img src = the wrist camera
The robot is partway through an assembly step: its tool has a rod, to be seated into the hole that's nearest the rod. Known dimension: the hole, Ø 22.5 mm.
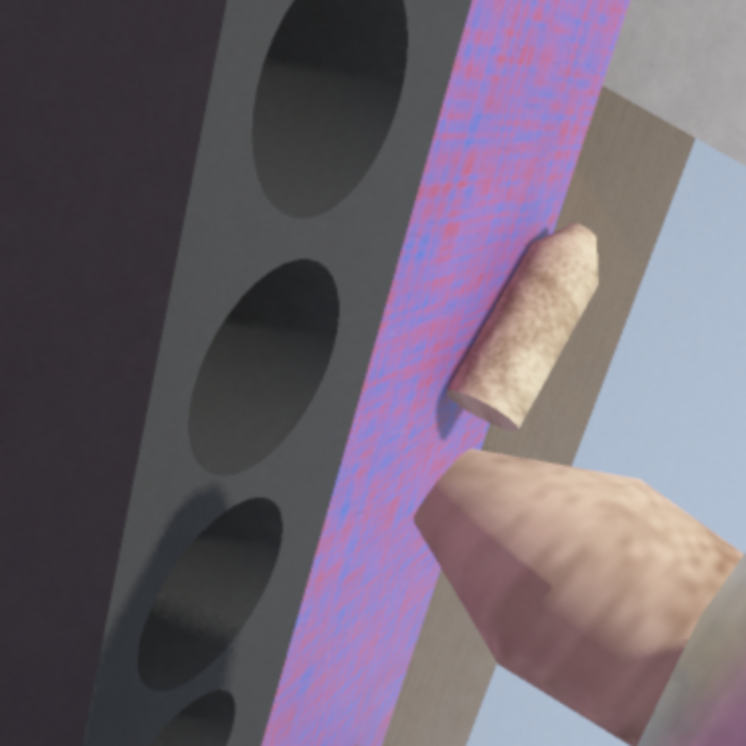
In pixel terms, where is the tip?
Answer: [443, 485]
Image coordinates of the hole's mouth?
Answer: [270, 369]
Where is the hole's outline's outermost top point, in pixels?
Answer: [323, 265]
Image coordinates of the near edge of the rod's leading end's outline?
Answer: [435, 483]
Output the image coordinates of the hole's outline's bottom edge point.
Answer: [215, 475]
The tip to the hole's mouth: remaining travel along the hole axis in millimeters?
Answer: 19.8 mm
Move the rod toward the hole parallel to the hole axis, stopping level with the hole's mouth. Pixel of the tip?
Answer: [217, 384]
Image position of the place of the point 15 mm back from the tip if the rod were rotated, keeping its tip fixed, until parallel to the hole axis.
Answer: [600, 555]
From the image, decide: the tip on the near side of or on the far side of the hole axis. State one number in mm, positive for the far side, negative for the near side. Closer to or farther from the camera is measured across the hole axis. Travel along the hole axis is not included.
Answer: -7.3
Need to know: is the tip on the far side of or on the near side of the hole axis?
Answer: Near side
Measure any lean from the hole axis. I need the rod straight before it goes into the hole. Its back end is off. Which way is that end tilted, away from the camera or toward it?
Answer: Away from the camera.
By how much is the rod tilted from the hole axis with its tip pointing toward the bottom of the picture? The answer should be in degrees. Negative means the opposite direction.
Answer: -11
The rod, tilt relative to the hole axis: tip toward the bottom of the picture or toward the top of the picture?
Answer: Up
